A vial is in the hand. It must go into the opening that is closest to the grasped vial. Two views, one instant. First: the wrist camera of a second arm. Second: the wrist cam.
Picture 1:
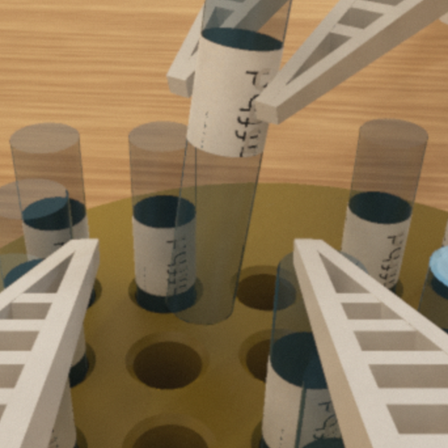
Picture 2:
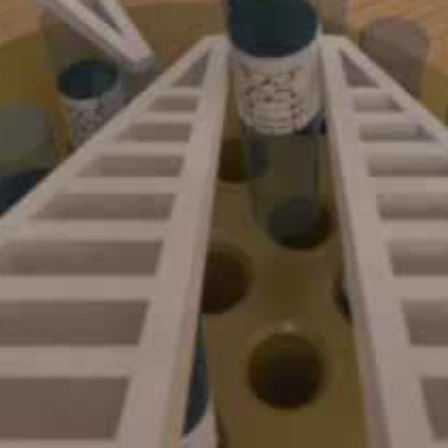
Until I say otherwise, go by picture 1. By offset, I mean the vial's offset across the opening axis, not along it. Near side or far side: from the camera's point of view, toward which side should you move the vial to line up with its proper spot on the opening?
Near side
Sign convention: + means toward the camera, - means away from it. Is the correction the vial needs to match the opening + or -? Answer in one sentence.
The correction is +.
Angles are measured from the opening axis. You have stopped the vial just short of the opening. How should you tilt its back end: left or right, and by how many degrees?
Left, 7°
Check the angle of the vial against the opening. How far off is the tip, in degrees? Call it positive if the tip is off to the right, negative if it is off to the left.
-7°
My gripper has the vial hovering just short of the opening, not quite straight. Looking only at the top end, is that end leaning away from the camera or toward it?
Away from the camera.
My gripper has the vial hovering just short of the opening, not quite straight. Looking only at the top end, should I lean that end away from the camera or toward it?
Toward the camera.
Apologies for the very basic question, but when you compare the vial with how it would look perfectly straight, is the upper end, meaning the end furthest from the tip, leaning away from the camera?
Yes
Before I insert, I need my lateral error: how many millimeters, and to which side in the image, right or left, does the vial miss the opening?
7.6 mm, right
